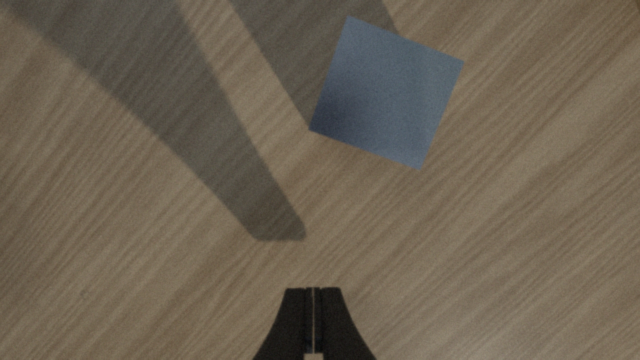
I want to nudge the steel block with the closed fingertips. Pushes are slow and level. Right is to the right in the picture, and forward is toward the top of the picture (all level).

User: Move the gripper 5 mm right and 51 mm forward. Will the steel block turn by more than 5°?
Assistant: Yes
